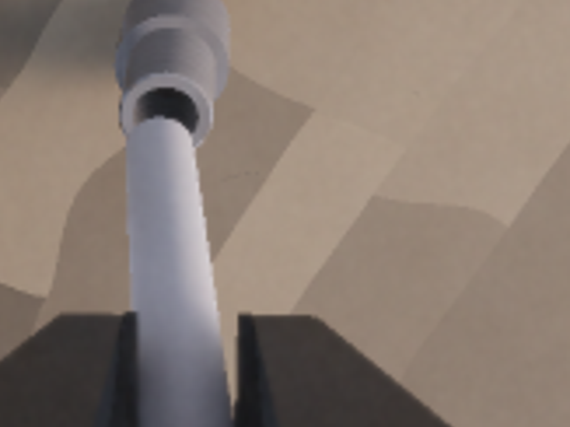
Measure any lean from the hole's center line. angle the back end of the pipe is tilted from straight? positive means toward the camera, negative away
+2°
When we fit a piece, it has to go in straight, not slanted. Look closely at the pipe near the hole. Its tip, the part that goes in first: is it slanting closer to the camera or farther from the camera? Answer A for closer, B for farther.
B
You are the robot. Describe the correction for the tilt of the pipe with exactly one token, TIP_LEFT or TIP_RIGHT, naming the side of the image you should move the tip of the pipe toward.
TIP_RIGHT
